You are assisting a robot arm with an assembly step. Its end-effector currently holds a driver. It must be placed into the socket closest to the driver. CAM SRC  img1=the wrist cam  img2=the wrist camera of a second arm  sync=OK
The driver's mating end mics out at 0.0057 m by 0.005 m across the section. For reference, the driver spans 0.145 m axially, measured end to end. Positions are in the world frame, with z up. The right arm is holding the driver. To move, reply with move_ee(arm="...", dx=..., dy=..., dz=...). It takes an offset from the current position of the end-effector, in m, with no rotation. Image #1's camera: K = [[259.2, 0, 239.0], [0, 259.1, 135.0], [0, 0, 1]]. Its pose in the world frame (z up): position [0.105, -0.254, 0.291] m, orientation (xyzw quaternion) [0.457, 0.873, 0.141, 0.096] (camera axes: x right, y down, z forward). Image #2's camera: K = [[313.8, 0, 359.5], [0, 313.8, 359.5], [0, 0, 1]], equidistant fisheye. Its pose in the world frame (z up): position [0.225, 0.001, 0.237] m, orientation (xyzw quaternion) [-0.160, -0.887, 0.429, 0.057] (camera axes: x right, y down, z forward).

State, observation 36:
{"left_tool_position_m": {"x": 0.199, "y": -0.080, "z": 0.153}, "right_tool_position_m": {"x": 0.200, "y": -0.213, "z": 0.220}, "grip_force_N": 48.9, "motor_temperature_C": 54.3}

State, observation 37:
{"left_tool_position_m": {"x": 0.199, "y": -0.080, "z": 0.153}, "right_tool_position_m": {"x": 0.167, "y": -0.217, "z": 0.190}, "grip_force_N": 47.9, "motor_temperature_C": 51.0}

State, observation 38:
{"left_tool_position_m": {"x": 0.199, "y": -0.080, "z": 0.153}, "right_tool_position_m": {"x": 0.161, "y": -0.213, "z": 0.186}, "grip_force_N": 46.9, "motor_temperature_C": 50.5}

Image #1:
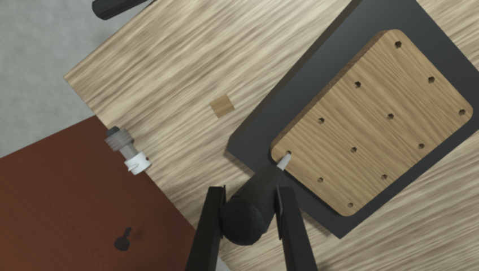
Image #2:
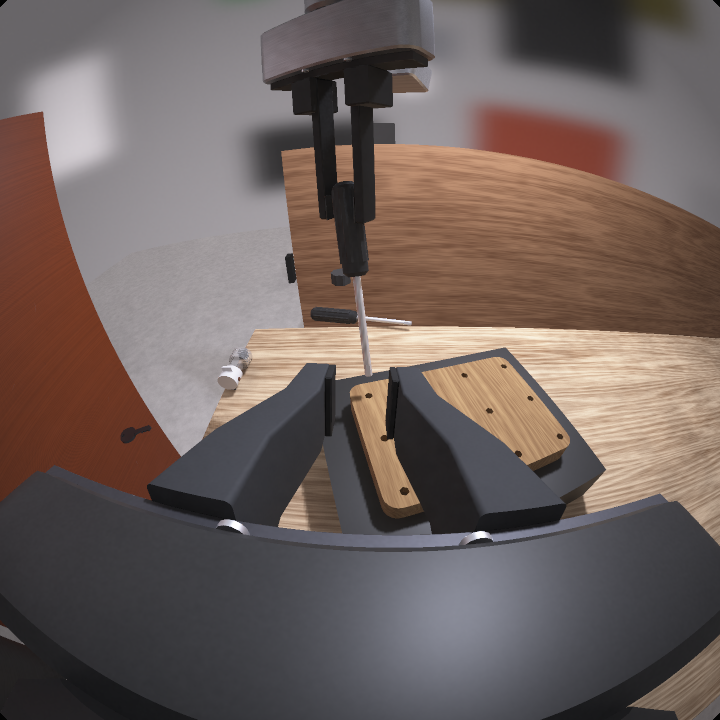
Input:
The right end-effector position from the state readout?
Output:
{"x": 0.161, "y": -0.213, "z": 0.186}
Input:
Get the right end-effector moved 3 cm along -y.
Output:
move_ee(arm="right", dx=0.000, dy=-0.030, dz=0.000)
